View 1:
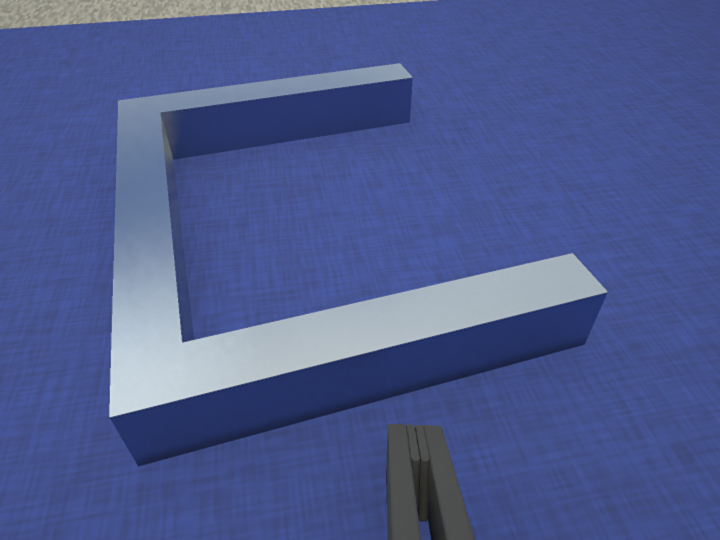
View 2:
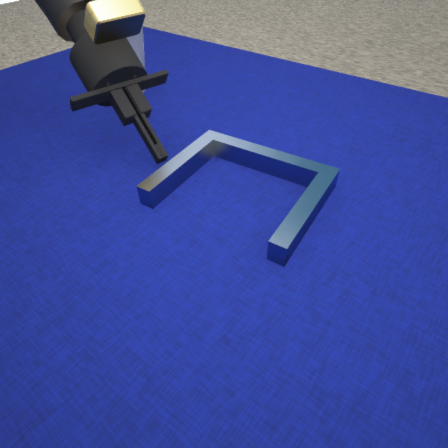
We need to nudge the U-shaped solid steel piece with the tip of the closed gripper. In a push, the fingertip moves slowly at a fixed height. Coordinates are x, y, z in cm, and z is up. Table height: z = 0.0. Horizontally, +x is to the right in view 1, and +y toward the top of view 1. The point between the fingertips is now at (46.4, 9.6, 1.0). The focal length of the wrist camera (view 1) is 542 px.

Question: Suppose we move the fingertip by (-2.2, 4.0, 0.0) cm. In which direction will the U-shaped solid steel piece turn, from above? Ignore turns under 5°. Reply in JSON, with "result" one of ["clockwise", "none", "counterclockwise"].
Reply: {"result": "none"}

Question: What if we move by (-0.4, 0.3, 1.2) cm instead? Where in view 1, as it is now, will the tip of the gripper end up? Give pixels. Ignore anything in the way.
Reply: (401, 415)
